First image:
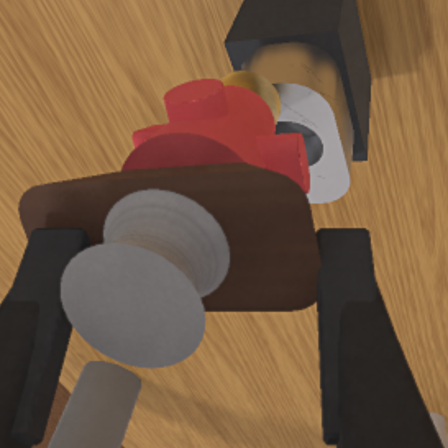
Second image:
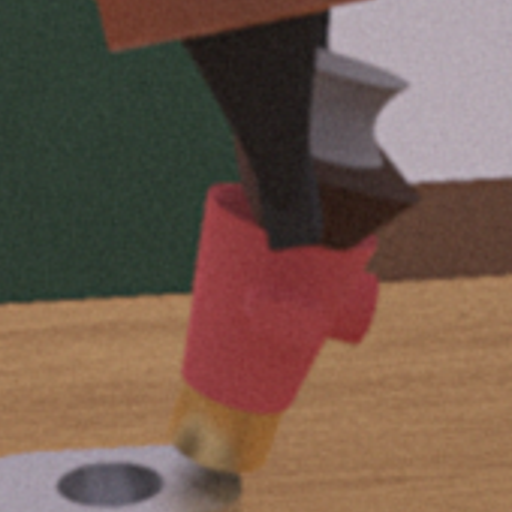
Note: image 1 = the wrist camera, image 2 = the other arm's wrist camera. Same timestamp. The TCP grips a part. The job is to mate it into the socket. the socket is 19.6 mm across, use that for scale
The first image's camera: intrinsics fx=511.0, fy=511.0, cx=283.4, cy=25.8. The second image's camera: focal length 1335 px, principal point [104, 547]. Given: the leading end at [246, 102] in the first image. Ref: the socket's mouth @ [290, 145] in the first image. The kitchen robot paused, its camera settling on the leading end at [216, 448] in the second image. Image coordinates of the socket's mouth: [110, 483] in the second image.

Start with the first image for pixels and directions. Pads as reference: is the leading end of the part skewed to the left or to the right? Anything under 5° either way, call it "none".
Right
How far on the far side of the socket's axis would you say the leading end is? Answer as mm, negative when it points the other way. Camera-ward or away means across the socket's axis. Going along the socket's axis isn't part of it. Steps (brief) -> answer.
The first image: leading end at [246, 102], socket at [290, 145]
The second image: leading end at [216, 448], socket at [110, 483]
Let g be the gap along the axis, d the offset away from the first image's camera, and s the offset to the right in the first image
s ≈ -15.1 mm
In the first image it looks -8.6 mm out along the axis: 0.74 g + 0.67 d + 0.04 s = -8.6
In the second image it looks 19.7 mm across the axis (right is positive): -0.91 d - 0.41 s = 19.7
Solving: g = 2.6 mm, d = -14.8 mm
=> -14.8
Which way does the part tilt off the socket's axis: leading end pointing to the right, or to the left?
Right
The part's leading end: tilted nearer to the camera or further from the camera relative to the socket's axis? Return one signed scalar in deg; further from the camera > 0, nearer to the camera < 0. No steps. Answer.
16
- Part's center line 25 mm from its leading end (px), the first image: [220, 149]
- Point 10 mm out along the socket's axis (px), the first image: [284, 172]
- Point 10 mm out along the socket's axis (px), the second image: [108, 432]
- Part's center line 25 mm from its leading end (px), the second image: [257, 323]
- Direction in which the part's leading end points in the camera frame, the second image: [-0.25, 0.83, 0.49]
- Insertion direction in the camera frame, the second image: [0.04, 0.89, 0.46]
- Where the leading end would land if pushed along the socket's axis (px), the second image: [216, 462]
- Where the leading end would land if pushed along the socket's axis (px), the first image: [249, 95]
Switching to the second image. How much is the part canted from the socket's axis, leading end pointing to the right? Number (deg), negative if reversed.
-17
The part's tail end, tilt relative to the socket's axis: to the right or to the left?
Right
